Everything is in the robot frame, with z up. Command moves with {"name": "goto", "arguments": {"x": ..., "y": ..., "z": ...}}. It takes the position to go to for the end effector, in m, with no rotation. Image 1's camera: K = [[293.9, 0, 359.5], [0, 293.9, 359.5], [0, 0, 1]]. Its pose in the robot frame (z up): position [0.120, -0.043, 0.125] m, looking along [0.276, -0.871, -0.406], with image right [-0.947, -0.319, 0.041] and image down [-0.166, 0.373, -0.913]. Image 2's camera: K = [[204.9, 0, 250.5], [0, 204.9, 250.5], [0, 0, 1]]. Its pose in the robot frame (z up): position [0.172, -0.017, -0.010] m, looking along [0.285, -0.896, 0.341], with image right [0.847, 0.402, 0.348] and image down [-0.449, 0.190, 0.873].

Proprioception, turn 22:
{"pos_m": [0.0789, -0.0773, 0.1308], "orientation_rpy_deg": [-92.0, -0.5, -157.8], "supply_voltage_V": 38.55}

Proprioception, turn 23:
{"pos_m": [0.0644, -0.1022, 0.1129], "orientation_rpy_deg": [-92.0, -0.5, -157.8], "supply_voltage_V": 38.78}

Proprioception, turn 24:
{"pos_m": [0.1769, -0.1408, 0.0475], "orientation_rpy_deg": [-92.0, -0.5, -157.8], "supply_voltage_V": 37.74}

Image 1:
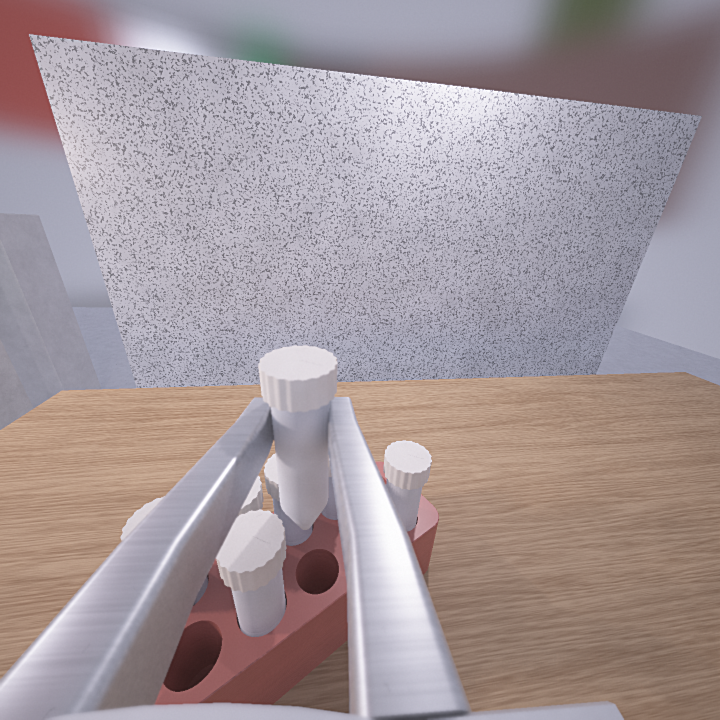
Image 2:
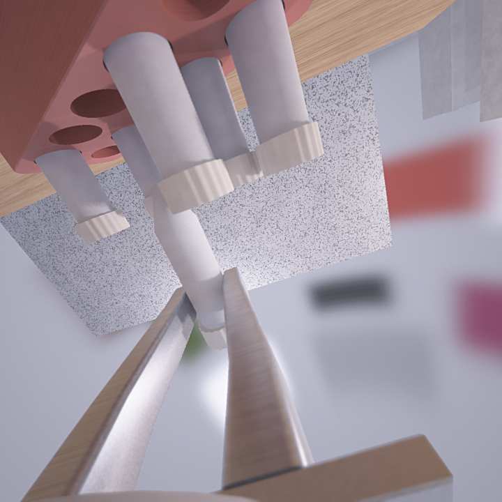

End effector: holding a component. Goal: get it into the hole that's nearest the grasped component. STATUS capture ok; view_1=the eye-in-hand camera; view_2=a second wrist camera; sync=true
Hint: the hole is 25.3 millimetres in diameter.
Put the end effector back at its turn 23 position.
{"name": "goto", "arguments": {"x": 0.0644, "y": -0.1022, "z": 0.1129}}
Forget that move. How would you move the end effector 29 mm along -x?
{"name": "goto", "arguments": {"x": 0.1479, "y": -0.1408, "z": 0.0475}}
